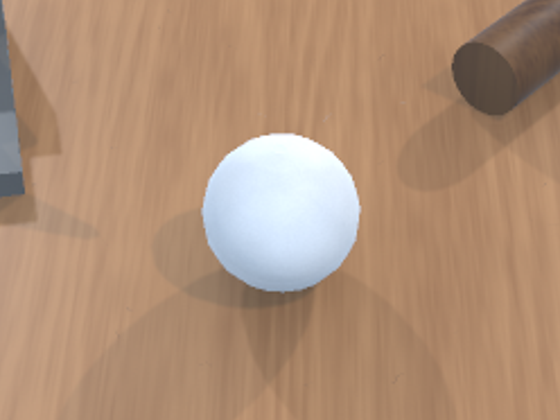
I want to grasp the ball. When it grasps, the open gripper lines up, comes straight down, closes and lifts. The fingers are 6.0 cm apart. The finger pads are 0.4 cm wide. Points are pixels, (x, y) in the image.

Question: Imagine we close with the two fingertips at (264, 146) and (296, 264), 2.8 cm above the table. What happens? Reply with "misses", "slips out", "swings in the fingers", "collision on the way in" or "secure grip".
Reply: secure grip
